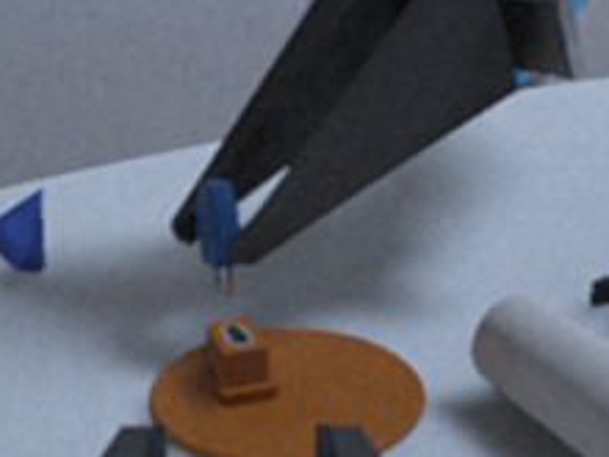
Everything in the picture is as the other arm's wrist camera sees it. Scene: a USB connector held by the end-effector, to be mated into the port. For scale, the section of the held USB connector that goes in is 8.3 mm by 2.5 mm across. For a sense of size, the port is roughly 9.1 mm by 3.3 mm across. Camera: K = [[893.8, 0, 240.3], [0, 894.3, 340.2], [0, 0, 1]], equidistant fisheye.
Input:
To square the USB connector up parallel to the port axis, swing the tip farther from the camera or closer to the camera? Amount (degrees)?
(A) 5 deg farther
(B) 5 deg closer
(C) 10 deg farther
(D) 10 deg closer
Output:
C
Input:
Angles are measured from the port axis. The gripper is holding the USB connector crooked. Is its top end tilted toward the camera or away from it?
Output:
away
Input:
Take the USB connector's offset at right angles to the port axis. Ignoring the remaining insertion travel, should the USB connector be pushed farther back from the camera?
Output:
No.
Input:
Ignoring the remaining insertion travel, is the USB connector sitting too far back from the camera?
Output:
Yes.
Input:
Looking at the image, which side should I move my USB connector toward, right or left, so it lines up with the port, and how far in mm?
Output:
Right, 2.0 mm
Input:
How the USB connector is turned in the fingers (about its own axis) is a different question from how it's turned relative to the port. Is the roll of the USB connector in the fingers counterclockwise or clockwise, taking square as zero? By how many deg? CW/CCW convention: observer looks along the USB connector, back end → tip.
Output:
Hard to tell from this view: probably between 31 deg clockwise and 5 deg counterclockwise. I'd look again from closer, or from another side.
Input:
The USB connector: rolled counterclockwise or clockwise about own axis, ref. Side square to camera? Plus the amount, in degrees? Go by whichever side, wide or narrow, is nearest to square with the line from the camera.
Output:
Hard to tell from this view: somewhere between 9 deg counterclockwise and 44 deg counterclockwise. I'd look again from closer, or from another side.
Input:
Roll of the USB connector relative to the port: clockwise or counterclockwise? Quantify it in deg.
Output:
Unclear from this view: somewhere between 16 deg clockwise and 19 deg counterclockwise. I'd look again from closer, or from another side.
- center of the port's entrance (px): [236, 334]
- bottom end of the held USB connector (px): [225, 293]
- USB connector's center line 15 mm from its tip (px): [218, 227]
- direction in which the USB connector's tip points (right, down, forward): [0.09, 0.95, 0.28]
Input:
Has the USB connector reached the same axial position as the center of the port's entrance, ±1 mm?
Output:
yes
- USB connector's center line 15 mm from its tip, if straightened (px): [221, 230]
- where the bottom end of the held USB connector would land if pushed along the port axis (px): [225, 296]
